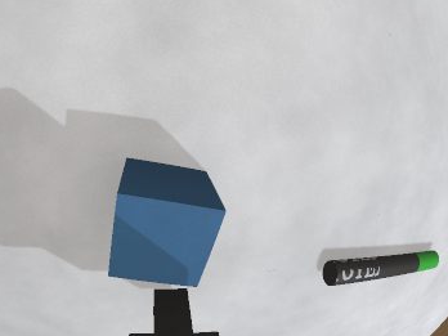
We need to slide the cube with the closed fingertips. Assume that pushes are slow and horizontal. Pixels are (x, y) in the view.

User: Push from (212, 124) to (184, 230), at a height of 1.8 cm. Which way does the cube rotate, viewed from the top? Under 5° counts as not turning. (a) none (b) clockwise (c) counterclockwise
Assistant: b
